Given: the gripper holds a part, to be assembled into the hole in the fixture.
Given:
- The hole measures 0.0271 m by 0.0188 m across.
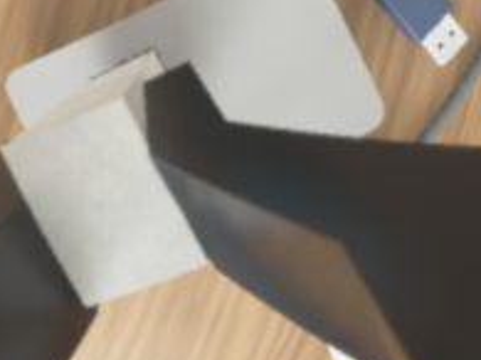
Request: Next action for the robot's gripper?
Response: It's lined up and straight, so slide it straight in.
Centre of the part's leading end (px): (143, 112)
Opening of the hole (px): (145, 108)
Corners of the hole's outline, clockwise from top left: (90, 77), (155, 47), (200, 138), (135, 167)
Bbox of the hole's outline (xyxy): [90, 47, 200, 167]
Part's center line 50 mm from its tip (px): (119, 171)
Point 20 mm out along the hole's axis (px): (138, 125)
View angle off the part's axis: 12.4°
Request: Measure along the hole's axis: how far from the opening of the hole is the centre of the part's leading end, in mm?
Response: Unclear when looking along the axis: about 0 to 16 mm. A side view would help.
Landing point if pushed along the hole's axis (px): (144, 108)
